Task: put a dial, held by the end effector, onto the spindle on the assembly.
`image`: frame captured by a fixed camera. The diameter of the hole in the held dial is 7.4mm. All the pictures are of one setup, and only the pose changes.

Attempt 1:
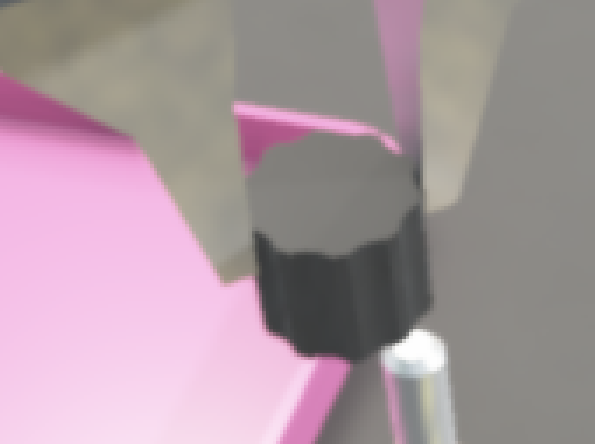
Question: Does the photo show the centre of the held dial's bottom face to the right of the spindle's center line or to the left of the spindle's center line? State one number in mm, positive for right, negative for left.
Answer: -6.5
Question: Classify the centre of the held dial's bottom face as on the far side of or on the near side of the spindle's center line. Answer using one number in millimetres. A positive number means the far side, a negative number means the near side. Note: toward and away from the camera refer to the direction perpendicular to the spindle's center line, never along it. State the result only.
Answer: -1.9
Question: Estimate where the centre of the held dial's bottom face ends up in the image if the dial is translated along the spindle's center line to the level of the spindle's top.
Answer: (357, 365)
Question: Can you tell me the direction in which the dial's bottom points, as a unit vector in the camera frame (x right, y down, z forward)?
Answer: [-0.02, 0.66, 0.75]

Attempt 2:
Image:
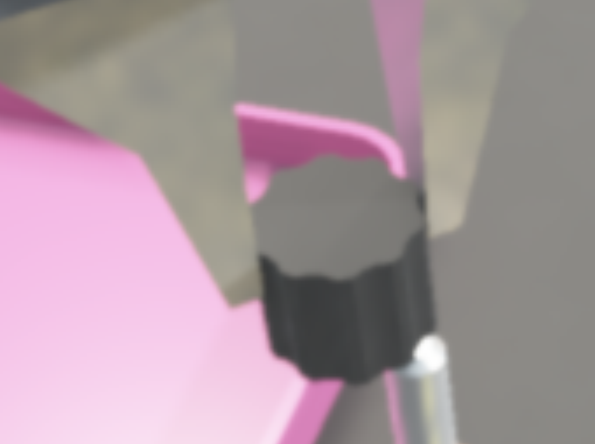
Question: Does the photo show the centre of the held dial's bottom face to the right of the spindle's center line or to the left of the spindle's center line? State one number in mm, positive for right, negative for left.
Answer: -6.4
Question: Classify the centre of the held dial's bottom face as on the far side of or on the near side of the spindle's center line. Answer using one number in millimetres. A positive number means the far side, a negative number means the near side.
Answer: -1.6
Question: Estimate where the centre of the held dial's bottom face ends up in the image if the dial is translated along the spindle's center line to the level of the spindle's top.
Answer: (358, 363)
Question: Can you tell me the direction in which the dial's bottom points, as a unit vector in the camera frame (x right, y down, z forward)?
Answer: [-0.02, 0.68, 0.74]

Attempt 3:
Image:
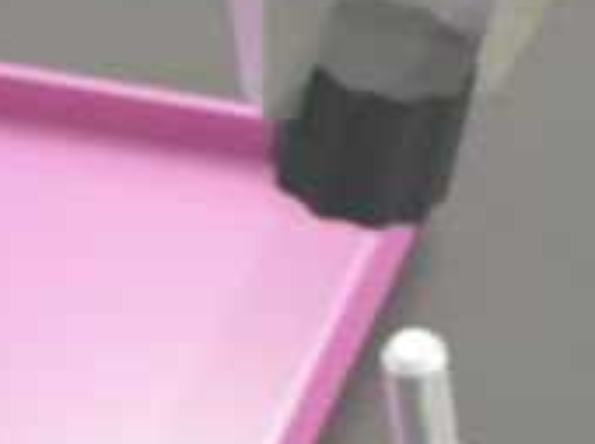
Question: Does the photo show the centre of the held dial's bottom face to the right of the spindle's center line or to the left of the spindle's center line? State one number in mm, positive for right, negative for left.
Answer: -3.3
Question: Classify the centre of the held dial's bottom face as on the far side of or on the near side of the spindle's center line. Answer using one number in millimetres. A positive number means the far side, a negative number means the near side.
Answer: 1.0
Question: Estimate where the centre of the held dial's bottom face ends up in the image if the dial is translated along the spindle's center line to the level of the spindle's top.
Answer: (383, 343)
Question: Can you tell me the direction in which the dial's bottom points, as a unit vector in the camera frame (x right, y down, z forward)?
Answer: [-0.28, 0.75, 0.60]

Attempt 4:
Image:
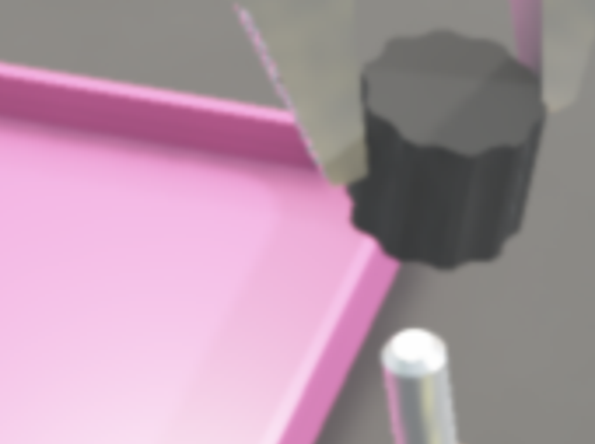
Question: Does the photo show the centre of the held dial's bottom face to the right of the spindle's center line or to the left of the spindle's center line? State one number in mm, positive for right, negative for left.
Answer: 4.2
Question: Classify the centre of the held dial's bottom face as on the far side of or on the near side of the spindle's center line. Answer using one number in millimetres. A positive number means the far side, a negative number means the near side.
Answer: -1.7
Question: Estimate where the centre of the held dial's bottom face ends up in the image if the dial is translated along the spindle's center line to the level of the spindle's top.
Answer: (451, 350)
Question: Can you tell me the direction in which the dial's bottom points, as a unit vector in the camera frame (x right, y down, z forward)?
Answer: [-0.22, 0.67, 0.70]

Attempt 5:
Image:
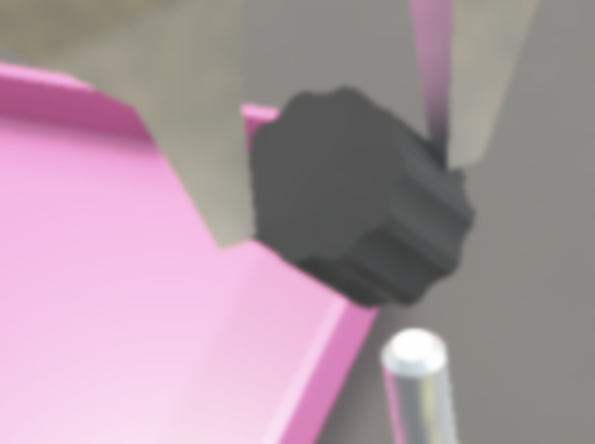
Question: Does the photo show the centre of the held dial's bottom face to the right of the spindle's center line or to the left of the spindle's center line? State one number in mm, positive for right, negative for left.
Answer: -0.3
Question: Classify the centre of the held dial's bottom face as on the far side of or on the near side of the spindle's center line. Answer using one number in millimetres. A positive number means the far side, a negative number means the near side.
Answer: -2.2
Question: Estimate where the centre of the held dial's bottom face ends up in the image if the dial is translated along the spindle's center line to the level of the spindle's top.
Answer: (412, 359)
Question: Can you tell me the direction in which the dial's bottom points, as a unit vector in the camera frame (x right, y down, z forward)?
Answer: [0.32, 0.27, 0.91]

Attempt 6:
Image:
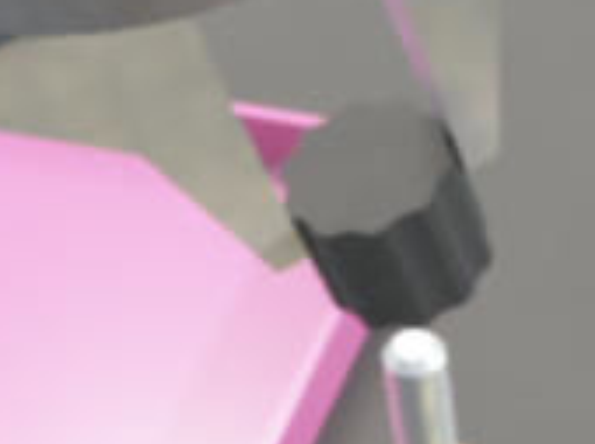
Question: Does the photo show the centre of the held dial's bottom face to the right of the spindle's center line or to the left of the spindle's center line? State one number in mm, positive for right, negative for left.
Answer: 0.9
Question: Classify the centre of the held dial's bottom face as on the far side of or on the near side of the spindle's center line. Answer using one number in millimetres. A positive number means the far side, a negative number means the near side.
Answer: 0.9
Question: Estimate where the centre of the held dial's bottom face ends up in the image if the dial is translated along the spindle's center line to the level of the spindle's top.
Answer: (419, 338)
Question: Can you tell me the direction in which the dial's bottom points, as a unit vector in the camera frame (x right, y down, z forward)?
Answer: [0.18, 0.59, 0.79]

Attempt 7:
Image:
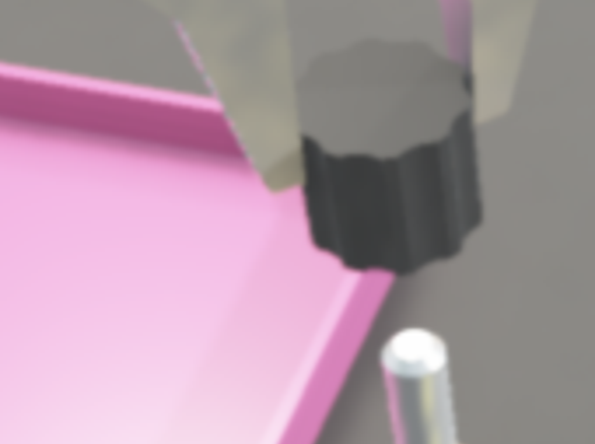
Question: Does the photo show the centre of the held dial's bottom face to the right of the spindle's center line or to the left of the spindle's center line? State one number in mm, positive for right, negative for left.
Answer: 0.0
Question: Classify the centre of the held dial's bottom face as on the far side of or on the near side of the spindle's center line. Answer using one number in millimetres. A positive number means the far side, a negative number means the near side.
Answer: 0.0
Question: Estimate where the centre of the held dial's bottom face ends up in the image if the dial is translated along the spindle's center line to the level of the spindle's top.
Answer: (412, 345)
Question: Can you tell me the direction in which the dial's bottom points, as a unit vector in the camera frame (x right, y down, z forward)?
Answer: [0.00, 0.69, 0.73]
